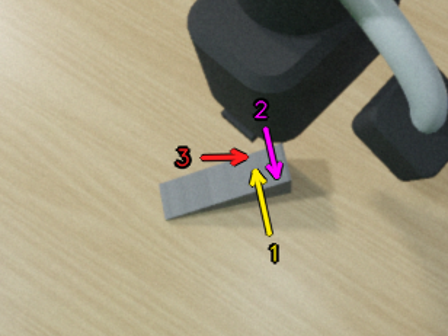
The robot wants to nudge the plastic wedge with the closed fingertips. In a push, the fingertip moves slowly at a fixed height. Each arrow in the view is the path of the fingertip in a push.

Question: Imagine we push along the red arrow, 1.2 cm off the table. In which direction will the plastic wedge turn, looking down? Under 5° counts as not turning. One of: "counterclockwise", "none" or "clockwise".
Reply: none
